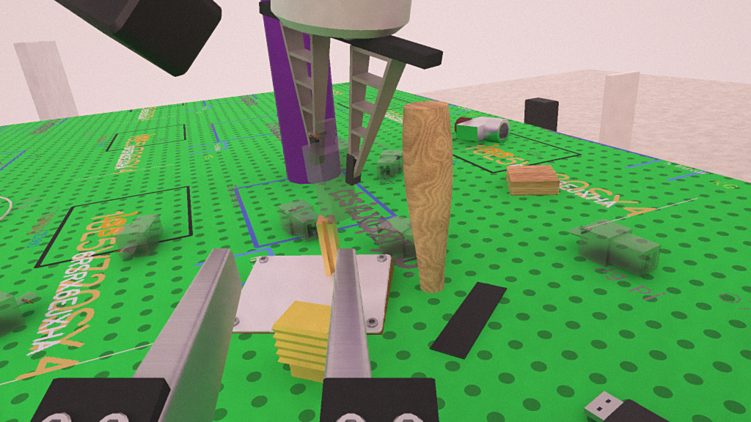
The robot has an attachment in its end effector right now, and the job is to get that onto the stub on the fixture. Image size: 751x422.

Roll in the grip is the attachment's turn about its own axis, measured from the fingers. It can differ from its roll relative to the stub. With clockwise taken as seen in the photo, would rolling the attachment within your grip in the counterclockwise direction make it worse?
No
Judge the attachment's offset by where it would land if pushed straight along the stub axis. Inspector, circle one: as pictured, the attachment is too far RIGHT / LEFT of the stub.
Right
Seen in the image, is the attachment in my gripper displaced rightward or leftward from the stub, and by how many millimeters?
Rightward, 8 mm
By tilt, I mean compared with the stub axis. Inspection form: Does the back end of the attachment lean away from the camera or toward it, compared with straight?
The back end leans 4° away from the camera.
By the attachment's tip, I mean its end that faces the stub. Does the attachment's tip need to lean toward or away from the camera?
It needs to lean away from the camera.
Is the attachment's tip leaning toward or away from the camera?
It's leaning toward the camera.
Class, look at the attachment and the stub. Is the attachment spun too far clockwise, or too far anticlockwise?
anticlockwise
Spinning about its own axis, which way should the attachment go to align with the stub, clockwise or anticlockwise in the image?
It should go clockwise.
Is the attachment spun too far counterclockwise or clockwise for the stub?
Counterclockwise
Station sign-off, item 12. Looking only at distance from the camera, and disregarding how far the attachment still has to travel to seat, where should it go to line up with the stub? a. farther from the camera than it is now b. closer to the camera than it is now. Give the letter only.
a
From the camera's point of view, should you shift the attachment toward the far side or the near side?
The far side
